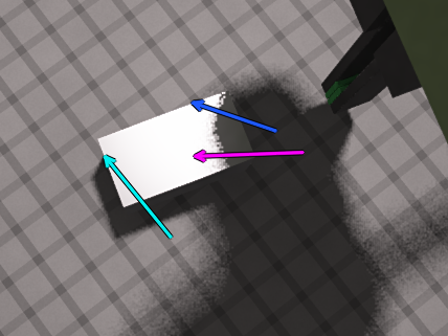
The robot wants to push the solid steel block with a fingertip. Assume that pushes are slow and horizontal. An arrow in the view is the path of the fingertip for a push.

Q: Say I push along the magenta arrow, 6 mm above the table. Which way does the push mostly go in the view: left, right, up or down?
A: left

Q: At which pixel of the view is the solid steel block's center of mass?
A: [175, 155]

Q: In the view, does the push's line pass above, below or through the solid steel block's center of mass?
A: Through it

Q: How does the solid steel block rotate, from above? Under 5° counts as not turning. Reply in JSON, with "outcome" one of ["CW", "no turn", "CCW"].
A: {"outcome": "no turn"}
